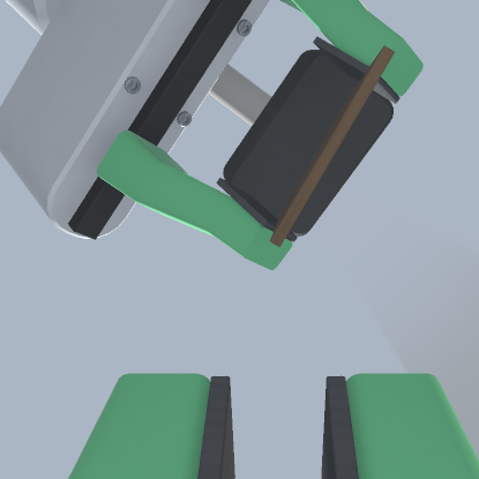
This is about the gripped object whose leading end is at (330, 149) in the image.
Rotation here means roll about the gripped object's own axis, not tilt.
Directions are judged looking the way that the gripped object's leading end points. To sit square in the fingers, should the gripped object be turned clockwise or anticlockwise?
anticlockwise
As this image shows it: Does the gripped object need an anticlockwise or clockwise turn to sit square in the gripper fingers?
clockwise
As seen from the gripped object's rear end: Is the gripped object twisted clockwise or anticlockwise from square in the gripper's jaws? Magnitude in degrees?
clockwise, 6 degrees
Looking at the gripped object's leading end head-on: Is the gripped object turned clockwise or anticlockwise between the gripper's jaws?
anticlockwise
